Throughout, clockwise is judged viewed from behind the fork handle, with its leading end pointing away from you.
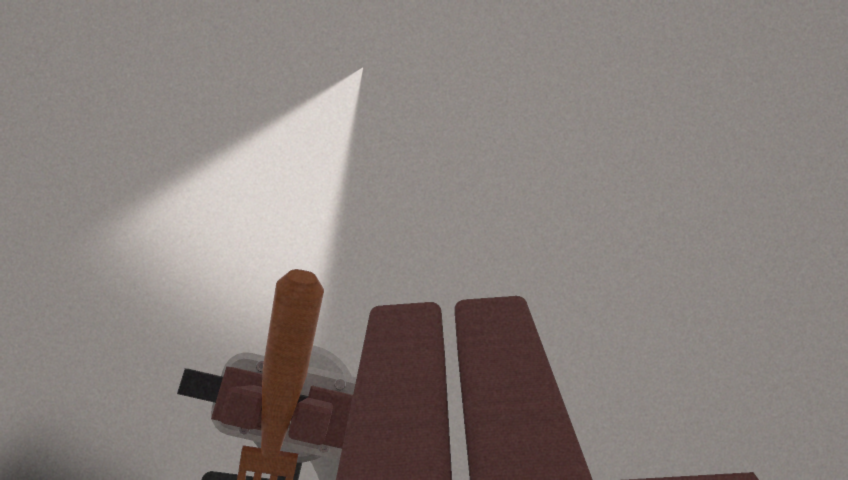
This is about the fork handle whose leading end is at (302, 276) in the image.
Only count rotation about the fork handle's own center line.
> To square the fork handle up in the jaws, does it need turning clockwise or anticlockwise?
anticlockwise
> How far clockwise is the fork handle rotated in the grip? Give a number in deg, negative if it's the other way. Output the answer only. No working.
+5
